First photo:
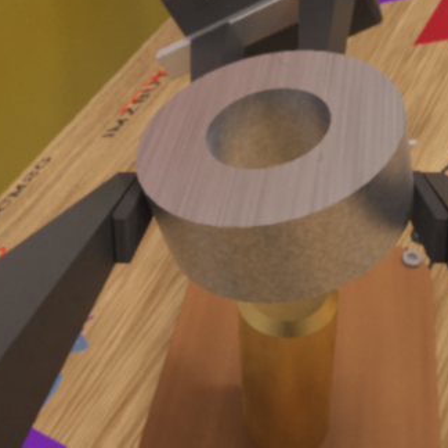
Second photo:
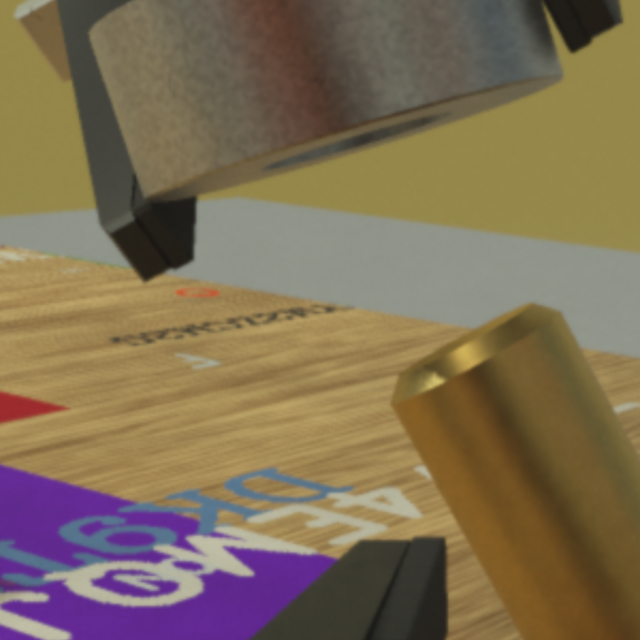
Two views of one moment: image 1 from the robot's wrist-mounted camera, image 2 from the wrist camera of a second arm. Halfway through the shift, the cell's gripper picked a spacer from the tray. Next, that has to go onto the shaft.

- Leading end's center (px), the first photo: (287, 201)
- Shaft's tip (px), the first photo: (287, 287)
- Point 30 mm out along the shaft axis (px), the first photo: (288, 160)
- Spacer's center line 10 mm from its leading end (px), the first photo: (275, 155)
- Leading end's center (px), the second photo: (358, 141)
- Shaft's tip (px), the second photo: (465, 338)
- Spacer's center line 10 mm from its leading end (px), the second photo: (325, 38)
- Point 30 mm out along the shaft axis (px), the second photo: (312, 60)
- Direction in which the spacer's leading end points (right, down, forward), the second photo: [0.29, 0.95, 0.14]
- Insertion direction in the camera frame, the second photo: [0.47, 0.87, 0.14]
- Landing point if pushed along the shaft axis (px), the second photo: (466, 338)
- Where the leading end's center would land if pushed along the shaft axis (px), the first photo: (286, 287)

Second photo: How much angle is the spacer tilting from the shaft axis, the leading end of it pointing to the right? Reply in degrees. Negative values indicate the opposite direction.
-11
